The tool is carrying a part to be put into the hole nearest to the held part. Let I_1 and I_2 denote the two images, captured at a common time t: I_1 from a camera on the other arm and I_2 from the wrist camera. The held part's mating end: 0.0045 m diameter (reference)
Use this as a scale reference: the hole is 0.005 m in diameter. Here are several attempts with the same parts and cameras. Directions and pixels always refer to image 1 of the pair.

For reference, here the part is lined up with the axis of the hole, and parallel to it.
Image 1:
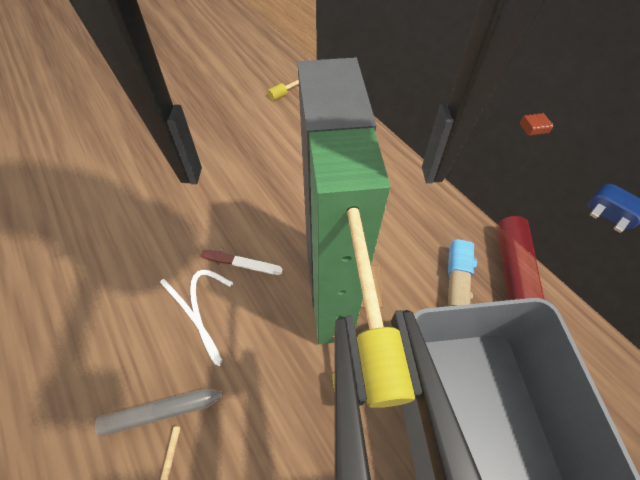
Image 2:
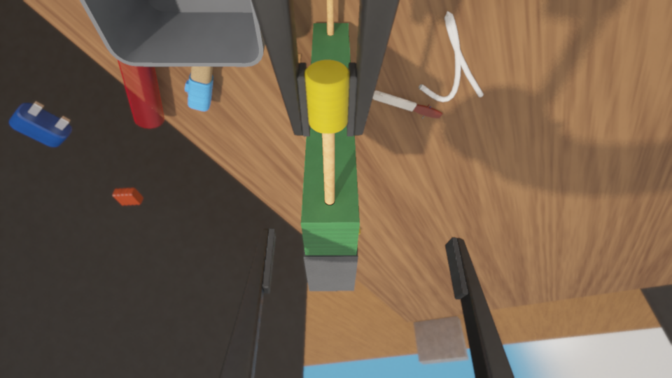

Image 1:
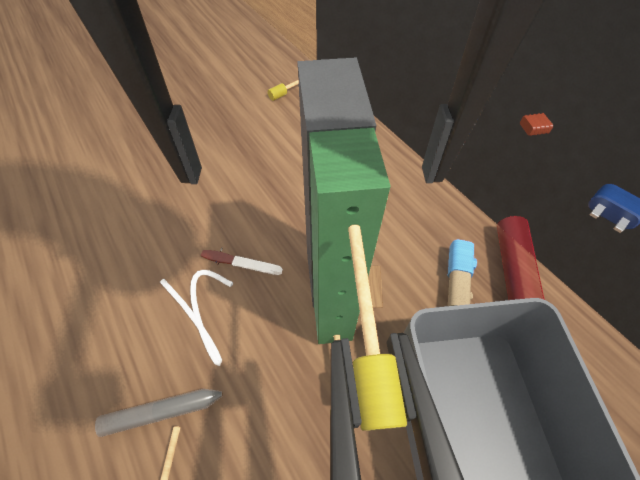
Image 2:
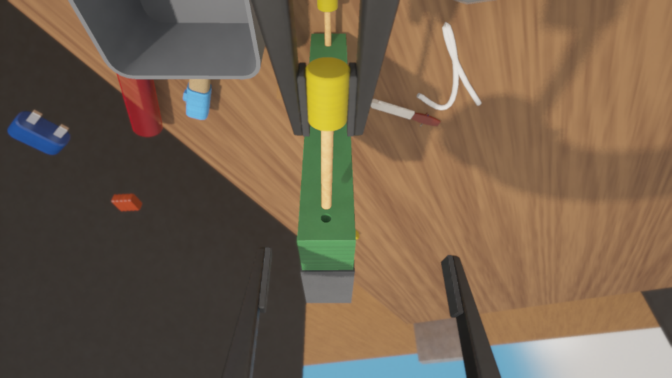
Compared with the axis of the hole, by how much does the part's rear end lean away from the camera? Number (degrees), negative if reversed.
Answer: 4
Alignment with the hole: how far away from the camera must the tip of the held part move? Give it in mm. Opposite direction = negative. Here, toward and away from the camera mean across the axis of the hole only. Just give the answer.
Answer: -3
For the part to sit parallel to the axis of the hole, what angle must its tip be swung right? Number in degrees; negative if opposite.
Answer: -2
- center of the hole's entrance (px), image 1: (352, 210)
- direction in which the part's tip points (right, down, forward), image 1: [-0.08, -0.87, 0.48]
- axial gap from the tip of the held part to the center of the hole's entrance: 6 mm
